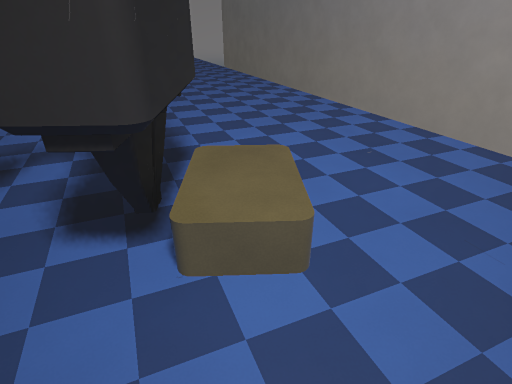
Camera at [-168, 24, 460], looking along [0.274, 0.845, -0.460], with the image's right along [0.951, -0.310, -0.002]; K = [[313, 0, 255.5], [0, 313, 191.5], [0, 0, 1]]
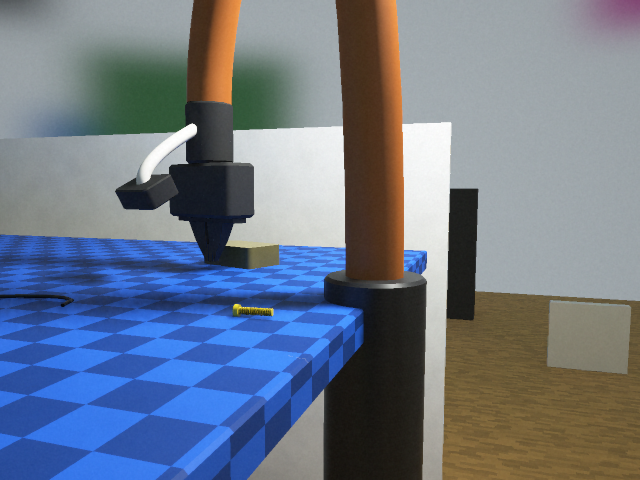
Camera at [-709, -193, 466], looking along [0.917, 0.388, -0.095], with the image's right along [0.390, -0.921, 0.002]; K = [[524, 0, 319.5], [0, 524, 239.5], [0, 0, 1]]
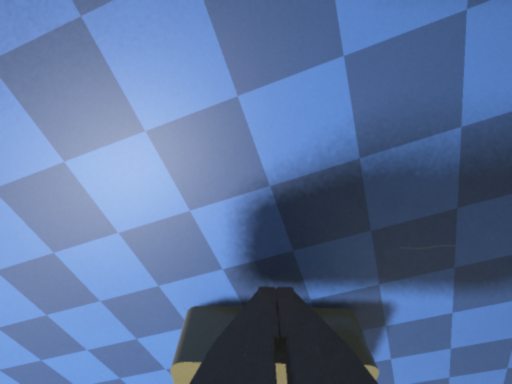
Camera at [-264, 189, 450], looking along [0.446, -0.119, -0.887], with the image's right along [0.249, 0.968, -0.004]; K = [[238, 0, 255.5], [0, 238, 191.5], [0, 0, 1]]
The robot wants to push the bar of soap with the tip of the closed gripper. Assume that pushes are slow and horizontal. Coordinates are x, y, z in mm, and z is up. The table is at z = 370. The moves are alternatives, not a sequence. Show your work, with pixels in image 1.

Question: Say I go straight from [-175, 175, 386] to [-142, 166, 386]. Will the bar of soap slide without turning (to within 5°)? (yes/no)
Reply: Center of mass: [242, 196]
Path: [152, 193] to [218, 192]
The line of the push goes through the center of mass.
That leaves almost no lever to turn it.
Answer: yes

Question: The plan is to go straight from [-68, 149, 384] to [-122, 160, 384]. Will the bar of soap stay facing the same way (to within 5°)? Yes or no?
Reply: Center of mass: [242, 196]
Path: [361, 188] to [260, 194]
Looking along the push, its line passes 1 mm left of the center of mass.
That leaves almost no lever to turn it.
Answer: Yes

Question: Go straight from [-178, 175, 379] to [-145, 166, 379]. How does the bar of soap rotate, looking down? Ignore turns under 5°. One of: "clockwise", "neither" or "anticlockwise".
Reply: Center of mass: [242, 196]
Path: [148, 205] to [214, 204]
The line of the push goes through the center of mass.
That leaves almost no lever to turn it.
Answer: neither

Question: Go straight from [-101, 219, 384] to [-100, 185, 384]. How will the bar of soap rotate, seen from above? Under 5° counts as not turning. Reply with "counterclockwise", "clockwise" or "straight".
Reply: Center of mass: [242, 196]
Path: [261, 153] to [280, 171]
Looking along the push, its line passes 30 mm left of the center of mass.
Pushing on the left turns it clockwise.
Answer: clockwise
